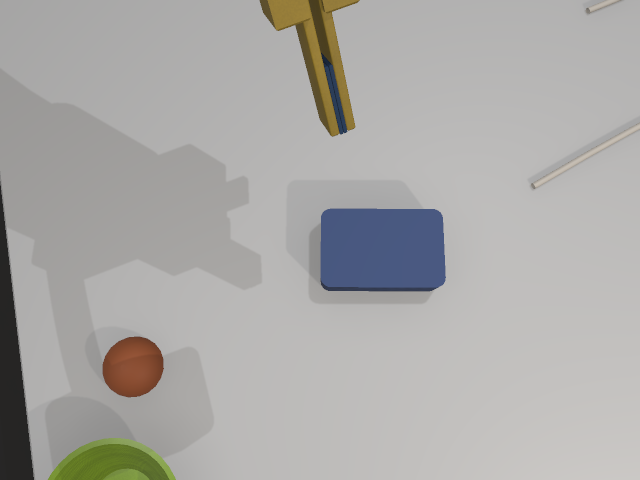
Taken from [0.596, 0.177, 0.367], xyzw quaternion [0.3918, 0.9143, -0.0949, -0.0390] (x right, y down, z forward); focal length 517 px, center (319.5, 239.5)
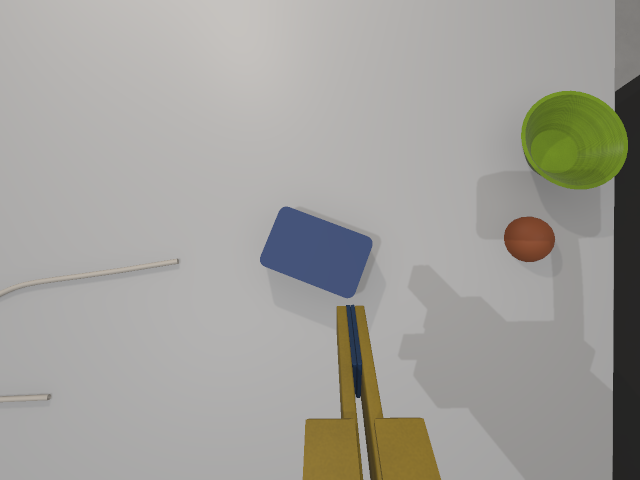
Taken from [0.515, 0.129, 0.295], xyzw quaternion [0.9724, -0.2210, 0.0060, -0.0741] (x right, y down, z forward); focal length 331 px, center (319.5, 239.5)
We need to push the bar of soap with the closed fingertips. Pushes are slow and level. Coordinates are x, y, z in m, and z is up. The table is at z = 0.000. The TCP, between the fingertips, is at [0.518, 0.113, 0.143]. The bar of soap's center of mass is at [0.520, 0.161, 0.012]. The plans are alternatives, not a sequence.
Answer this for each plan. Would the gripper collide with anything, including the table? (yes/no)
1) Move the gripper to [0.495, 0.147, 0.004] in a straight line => yes
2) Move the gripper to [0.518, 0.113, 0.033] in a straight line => no
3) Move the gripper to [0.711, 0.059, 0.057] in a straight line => no
